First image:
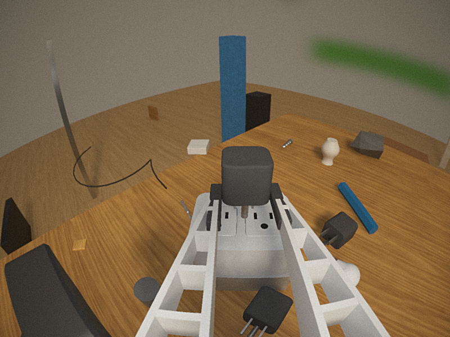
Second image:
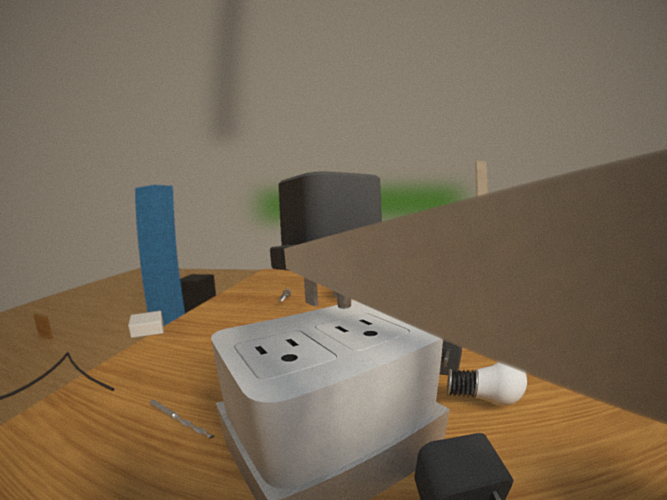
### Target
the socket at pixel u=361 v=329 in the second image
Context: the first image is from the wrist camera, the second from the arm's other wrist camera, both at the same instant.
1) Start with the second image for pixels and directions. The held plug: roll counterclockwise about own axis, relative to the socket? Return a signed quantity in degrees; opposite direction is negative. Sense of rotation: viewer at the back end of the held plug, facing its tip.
2.8
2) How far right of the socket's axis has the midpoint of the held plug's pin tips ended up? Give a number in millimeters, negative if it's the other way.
-10.1
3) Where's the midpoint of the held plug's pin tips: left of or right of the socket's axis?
left
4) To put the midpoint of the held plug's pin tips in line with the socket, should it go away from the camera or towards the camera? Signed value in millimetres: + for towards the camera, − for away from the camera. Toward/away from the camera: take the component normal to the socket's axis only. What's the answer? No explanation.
-13.7
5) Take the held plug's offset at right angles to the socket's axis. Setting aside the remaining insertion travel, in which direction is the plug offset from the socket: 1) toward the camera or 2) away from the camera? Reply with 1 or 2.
1
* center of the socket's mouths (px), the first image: (263, 220)
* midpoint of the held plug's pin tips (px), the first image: (243, 211)
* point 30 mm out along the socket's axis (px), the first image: (267, 190)
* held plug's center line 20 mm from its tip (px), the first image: (245, 188)
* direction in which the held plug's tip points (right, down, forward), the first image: [0.01, 0.86, 0.51]
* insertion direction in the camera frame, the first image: [0.02, 0.84, 0.55]
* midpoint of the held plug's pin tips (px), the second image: (334, 304)
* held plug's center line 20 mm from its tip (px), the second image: (331, 248)
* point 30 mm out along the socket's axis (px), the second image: (360, 257)
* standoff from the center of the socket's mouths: 15.6 mm
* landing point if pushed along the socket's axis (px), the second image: (335, 343)
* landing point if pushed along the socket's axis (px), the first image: (243, 225)
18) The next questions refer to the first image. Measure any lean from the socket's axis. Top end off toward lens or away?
away
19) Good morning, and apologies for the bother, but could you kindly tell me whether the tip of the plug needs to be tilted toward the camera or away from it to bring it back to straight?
Away
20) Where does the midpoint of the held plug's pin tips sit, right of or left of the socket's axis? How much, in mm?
left, 15.4 mm
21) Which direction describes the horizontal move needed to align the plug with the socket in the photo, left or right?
Right
